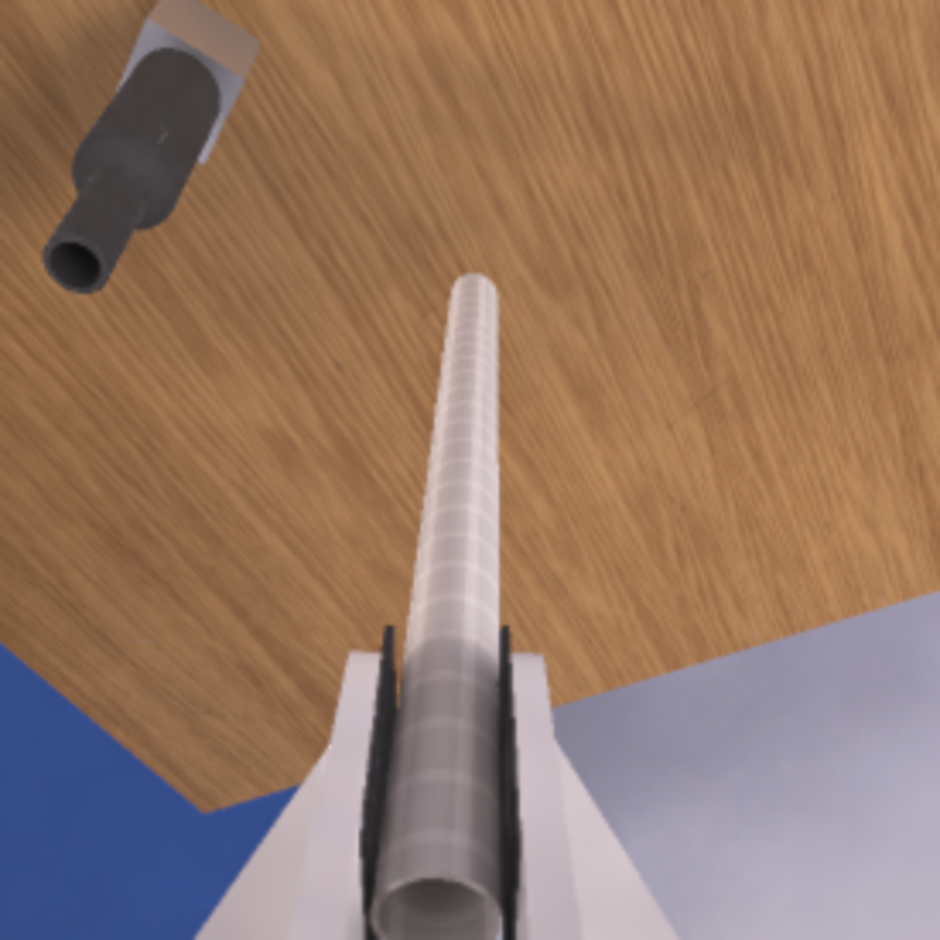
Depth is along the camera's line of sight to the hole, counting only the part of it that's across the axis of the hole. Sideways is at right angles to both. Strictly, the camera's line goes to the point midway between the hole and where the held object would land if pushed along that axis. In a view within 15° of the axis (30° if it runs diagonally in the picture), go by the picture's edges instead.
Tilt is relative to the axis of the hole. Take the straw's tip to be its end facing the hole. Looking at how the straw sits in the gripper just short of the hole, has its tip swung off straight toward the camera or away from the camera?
Its tip has swung 12° away from the camera.
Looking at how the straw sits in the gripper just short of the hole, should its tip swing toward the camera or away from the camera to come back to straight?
Its tip should swing 12° toward the camera.
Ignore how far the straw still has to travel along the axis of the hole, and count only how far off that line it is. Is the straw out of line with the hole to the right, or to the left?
right
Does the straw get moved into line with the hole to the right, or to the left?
left
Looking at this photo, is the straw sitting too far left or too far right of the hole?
It's sitting too far right.
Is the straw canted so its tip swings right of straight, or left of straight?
Right
